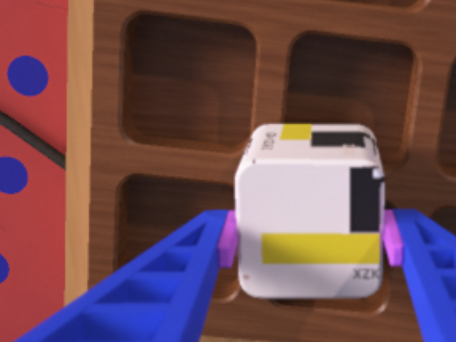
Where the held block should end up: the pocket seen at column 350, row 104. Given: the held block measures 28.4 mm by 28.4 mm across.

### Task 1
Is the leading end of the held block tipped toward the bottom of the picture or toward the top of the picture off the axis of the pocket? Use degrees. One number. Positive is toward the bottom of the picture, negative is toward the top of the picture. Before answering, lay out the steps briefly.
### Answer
Leading end at x=313, y=184
30 mm back along its center line: x=310, y=226
If it were straight, that would be at x=314, y=222
The difference has a component of 3.9 px toward the bottom of the picture
At about 4.86 px/mm, that's 3.9 / 4.86 = 0.8 mm
Its rear end leans asin(0.8 / 30) = 2° that way, so its leading end points toward the top of the picture
Final answer: -2
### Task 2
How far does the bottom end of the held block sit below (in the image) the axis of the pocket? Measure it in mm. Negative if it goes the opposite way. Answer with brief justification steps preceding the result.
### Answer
Leading end at x=313, y=184, pocket at x=350, y=104
Gap along the axis ≈ 3.3 mm
Pushed straight in, it lands at x=313, y=181
Its miss has a component of 76.5 px toward the bottom of the picture
Scale that way ≈ 4.27 px/mm
Offset = 76.5 / 4.27 = 17.9 mm
Final answer: 17.9
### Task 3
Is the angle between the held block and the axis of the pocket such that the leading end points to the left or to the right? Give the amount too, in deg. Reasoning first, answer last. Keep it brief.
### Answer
Leading end at x=313, y=184
30 mm back along its center line: x=310, y=226
If it were straight, that would be at x=314, y=222
The difference has a component of 4.0 px to the left
At about 5.09 px/mm, that's 4.0 / 5.09 = 0.8 mm
Its rear end leans asin(0.8 / 30) = 2° that way, so its leading end points to the right
Final answer: 2° right
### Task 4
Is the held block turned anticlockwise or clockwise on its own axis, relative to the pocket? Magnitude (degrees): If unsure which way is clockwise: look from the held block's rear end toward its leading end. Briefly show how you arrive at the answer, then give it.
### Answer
Across its leading end, its midline runs from x=255, y=184 to x=372, y=184
Matched to the pocket, that would run from x=255, y=178 to x=371, y=191
So it's rolled about 6° anticlockwise
Final answer: 6° anticlockwise
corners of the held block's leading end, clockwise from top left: x=253, y=126, x=373, y=127, x=371, y=239, x=256, y=239
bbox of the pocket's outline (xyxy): [280, 31, 421, 172]
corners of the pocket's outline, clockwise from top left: x=292, y=31, x=421, y=46, x=404, y=172, x=280, y=159
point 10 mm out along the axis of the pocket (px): x=352, y=111
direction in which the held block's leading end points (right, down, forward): [-0.02, -0.34, 0.94]
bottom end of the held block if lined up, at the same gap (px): x=350, y=106
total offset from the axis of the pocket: 19.9 mm
